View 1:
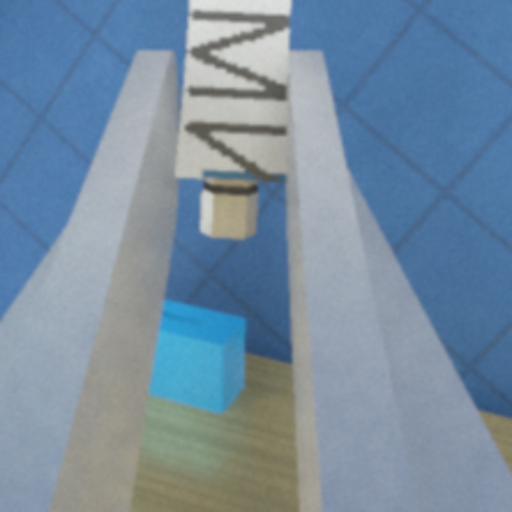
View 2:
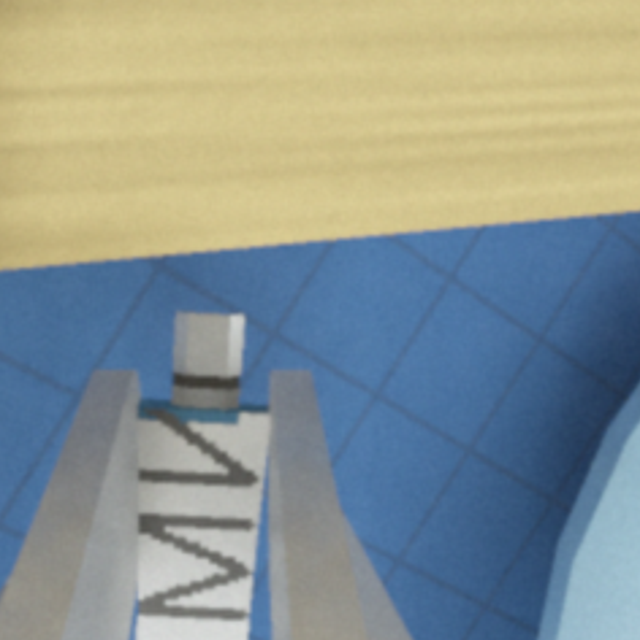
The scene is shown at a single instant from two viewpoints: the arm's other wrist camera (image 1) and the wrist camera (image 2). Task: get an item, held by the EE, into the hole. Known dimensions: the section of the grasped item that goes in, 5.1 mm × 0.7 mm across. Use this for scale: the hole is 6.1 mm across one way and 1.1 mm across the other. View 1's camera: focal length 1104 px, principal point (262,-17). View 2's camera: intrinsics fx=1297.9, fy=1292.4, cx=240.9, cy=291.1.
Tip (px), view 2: (209,314)

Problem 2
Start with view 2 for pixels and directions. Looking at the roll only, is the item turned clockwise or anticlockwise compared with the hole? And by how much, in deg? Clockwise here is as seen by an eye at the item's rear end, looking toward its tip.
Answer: Anticlockwise, 23°
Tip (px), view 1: (227,235)
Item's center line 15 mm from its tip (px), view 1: (235,90)
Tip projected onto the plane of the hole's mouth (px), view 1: (227,333)
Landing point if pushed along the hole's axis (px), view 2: (211,182)
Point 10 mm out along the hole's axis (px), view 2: (263,305)

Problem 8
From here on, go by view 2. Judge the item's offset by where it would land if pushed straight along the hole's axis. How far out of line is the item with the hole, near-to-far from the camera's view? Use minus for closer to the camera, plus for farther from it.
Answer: -2.4 mm
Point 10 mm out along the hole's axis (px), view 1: (185,223)

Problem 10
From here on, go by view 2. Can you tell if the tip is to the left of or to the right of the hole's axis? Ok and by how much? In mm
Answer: Left, 4.0 mm

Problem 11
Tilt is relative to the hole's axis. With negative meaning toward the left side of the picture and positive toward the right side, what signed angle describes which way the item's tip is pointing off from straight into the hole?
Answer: +2°
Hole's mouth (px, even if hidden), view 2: (266,176)
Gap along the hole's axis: 10.0 mm
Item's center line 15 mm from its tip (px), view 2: (199,509)

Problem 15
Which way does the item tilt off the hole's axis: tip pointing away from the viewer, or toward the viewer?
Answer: Away
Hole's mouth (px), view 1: (185,320)
